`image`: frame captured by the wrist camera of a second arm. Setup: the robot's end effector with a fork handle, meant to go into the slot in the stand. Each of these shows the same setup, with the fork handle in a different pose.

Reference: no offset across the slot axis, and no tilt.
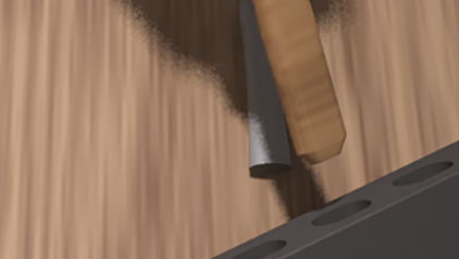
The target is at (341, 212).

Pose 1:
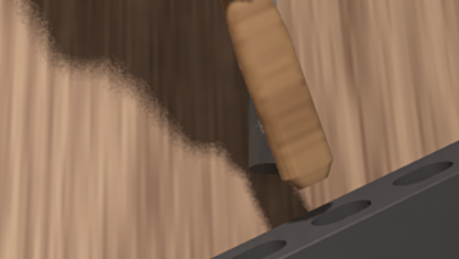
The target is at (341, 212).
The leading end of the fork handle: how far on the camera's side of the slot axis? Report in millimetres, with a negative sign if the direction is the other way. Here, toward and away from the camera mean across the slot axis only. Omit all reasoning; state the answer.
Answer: 2.5
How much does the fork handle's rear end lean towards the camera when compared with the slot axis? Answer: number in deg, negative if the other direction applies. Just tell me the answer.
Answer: -2
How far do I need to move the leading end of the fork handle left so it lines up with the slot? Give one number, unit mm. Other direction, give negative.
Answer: -4.8
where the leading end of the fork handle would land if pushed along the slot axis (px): (323, 220)

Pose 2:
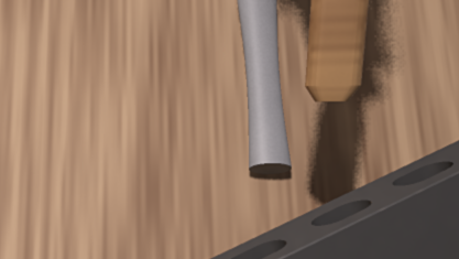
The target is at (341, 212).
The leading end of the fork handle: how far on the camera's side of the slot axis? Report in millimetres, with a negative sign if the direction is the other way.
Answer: -8.5
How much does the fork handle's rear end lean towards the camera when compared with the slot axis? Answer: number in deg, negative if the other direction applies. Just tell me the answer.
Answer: -9
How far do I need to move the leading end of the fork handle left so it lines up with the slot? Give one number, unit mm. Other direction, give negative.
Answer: 5.3
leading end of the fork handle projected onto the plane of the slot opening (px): (358, 198)

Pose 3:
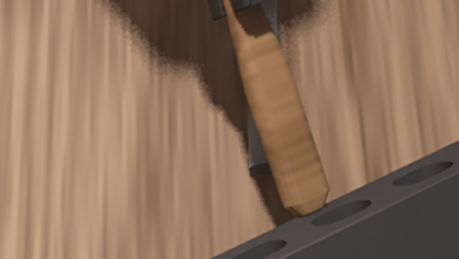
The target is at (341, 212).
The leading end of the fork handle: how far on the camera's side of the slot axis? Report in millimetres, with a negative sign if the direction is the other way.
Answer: -9.3
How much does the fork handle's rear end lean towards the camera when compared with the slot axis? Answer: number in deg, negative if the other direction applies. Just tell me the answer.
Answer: -5
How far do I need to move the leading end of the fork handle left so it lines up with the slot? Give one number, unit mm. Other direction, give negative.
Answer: -7.5
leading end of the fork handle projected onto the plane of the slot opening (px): (311, 211)

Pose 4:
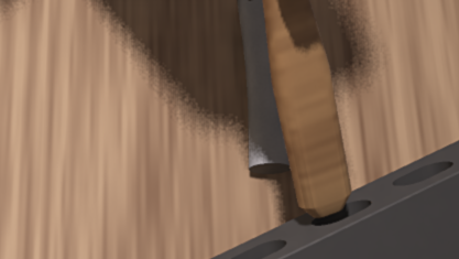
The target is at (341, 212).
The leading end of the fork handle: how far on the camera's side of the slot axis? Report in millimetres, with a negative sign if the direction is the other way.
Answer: 1.9
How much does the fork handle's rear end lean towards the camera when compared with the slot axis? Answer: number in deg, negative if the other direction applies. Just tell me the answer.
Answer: 8
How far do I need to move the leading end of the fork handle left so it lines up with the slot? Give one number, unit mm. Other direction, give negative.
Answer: -3.2
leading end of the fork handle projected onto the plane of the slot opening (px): (329, 218)

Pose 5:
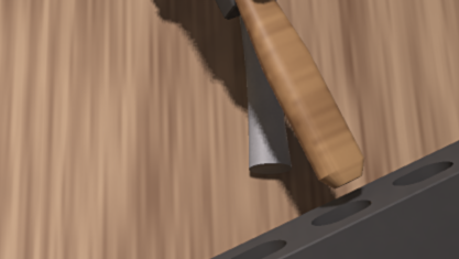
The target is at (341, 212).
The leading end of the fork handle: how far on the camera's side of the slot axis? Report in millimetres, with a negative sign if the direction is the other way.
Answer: -5.4
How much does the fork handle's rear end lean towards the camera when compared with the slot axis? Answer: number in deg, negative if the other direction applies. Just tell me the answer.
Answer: -18
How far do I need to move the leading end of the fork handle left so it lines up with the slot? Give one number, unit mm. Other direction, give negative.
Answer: 3.9
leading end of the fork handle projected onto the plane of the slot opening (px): (354, 202)

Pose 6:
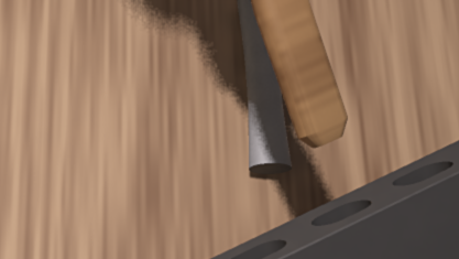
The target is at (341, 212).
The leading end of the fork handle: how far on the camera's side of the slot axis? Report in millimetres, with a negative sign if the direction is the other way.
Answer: -1.2
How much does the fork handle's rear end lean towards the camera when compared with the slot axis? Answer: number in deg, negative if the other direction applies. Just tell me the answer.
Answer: -5
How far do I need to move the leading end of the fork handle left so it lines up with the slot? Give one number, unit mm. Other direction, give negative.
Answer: 1.6
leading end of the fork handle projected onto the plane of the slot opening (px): (346, 209)

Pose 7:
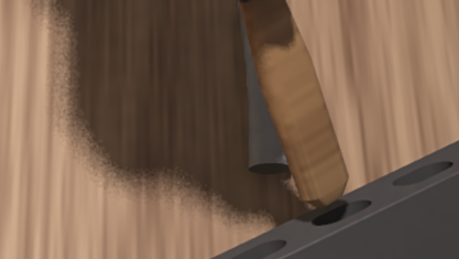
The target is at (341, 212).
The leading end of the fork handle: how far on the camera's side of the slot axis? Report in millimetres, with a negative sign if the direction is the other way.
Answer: -0.4
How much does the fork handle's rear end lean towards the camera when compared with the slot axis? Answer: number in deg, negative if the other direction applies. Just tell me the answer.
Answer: 11
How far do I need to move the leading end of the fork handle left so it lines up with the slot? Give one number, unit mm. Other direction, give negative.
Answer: -2.1
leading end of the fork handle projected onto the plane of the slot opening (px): (333, 214)
